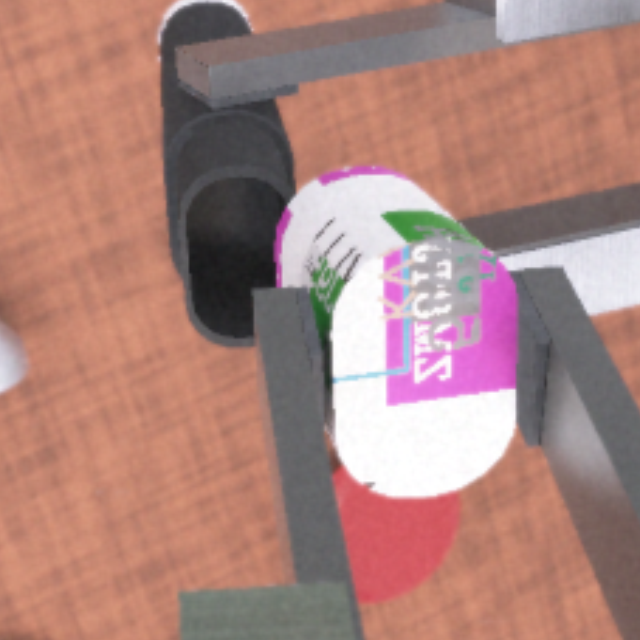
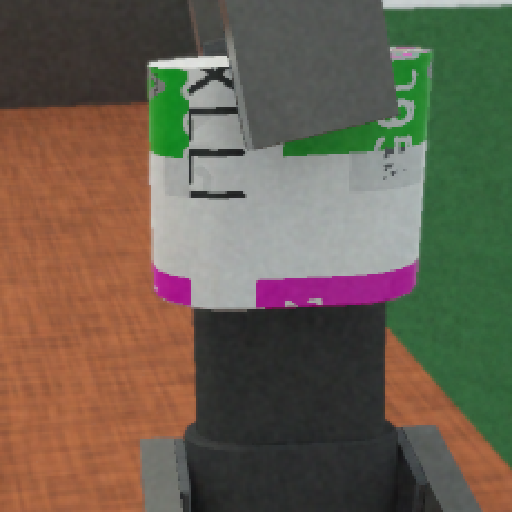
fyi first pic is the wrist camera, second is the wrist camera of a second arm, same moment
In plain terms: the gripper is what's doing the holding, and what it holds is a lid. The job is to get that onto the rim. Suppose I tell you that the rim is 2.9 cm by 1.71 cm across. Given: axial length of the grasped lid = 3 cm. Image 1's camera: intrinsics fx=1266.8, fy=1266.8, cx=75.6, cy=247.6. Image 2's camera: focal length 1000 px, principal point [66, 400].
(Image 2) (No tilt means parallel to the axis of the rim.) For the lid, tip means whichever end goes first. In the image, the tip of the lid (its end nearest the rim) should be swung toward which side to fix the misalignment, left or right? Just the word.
right
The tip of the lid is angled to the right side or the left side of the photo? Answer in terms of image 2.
It is angled to the left side.
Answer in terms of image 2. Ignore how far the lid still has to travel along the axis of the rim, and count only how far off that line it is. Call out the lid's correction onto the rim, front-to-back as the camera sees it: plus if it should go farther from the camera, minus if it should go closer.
+16.5 mm
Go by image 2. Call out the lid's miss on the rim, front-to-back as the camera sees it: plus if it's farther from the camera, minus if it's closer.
-16.5 mm
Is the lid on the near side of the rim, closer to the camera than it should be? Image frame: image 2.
Yes
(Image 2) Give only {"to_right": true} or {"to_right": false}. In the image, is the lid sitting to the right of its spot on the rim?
{"to_right": false}
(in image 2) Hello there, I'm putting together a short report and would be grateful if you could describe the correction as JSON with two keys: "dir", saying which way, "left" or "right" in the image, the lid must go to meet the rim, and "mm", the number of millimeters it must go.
{"dir": "right", "mm": 0.9}
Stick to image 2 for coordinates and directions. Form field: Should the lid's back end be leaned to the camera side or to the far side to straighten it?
The back end should be leaned 8° to the far side.
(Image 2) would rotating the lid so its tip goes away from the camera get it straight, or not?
no
